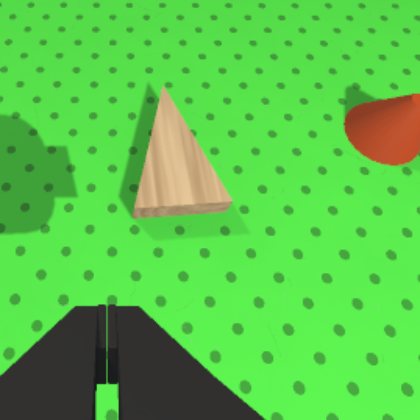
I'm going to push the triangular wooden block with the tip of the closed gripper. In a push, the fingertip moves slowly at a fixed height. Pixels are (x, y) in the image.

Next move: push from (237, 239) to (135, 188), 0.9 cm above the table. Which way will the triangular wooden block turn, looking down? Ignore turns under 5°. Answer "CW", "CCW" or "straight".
CW
